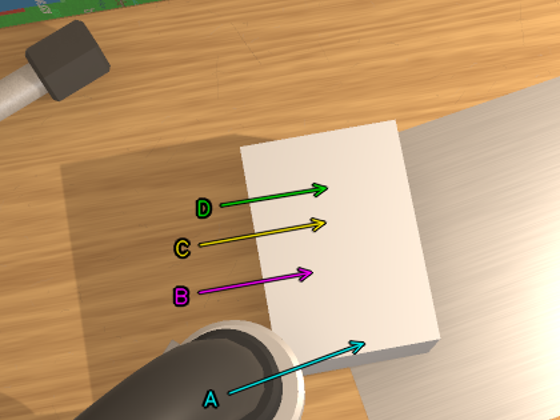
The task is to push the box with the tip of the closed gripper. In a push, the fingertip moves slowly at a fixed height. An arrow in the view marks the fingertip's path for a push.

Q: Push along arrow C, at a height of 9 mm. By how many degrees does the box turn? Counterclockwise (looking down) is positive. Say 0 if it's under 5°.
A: -30

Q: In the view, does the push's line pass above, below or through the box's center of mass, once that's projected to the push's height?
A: Above it

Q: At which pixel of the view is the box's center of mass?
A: (337, 253)

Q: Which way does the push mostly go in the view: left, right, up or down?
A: right

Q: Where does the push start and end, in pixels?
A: From (200, 245) to (323, 223)
